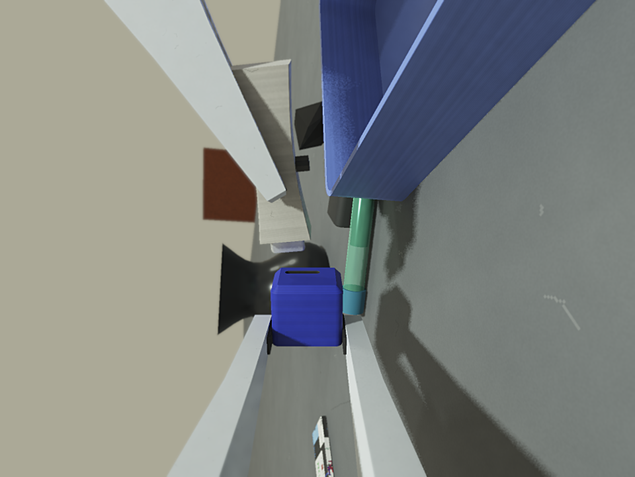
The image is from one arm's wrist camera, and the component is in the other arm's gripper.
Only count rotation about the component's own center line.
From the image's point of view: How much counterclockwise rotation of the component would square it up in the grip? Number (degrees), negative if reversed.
+8

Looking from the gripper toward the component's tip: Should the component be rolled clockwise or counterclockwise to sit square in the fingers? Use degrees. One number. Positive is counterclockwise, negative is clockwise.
+8

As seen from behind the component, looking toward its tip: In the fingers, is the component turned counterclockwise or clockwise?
Clockwise

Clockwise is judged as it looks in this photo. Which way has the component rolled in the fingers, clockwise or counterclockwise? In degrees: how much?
8° clockwise
